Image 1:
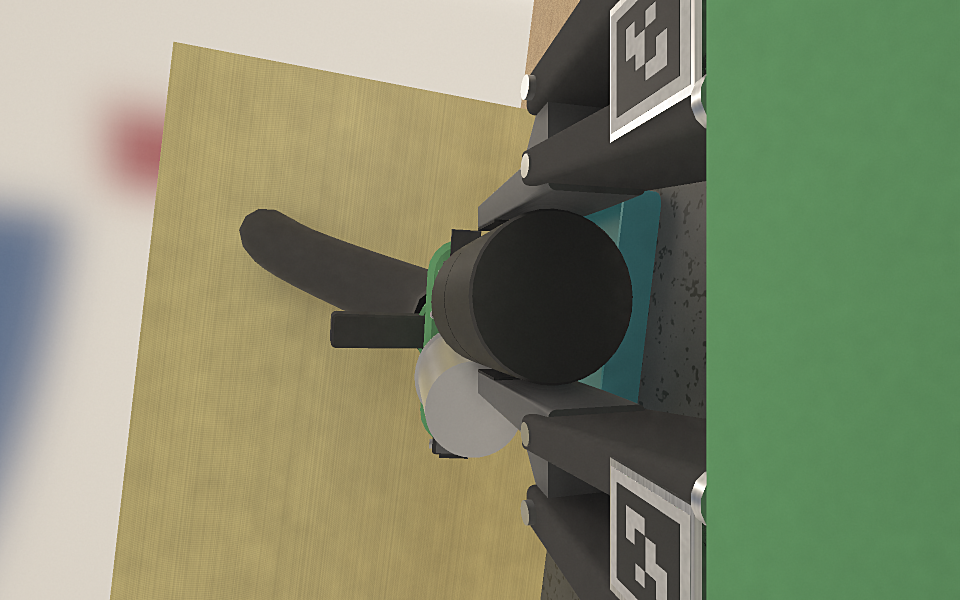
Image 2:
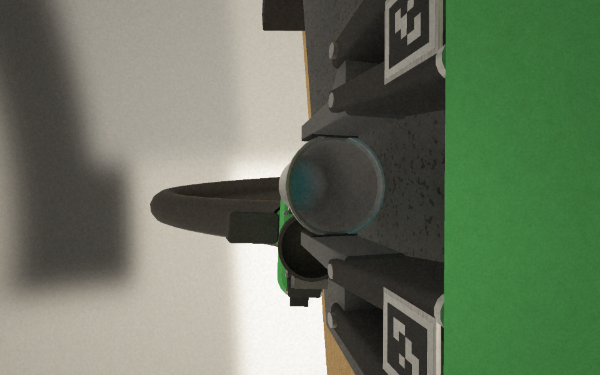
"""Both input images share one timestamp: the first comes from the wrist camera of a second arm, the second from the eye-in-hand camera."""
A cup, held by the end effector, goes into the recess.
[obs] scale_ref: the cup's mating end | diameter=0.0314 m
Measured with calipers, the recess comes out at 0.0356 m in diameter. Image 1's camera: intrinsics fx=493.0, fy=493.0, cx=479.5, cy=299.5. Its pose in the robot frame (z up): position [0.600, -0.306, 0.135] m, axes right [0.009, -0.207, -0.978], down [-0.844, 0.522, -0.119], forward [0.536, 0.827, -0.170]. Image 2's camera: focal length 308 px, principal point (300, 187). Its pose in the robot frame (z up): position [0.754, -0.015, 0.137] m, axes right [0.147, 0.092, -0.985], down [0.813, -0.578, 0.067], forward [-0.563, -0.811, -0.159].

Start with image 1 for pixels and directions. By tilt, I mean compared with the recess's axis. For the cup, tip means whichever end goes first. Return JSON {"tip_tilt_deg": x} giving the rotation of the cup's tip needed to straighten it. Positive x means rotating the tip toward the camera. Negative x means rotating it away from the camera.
{"tip_tilt_deg": -9}
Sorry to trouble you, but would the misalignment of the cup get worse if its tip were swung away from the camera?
No
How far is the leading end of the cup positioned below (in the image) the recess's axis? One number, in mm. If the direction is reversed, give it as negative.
34
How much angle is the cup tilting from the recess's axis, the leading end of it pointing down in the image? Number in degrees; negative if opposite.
9
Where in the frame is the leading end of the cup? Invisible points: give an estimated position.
(474, 409)
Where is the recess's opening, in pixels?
(492, 301)
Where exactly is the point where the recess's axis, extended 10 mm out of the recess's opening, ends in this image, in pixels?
(484, 302)
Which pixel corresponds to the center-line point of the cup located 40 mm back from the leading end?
(468, 381)
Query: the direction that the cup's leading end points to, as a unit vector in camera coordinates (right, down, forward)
[0.07, 0.07, -1.00]
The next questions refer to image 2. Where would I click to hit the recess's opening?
(312, 246)
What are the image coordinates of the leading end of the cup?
(305, 185)
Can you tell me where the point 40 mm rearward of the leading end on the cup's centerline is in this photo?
(329, 185)
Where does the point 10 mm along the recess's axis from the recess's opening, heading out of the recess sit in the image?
(314, 248)
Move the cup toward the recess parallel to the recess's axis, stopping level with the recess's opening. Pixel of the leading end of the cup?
(305, 186)
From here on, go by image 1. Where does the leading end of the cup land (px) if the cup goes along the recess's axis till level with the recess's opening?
(477, 411)
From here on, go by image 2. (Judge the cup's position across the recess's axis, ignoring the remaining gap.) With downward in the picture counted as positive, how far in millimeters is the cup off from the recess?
-35 mm
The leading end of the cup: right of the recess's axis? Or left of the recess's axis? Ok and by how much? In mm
left, 4 mm
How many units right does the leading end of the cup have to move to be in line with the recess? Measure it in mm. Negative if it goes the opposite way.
4
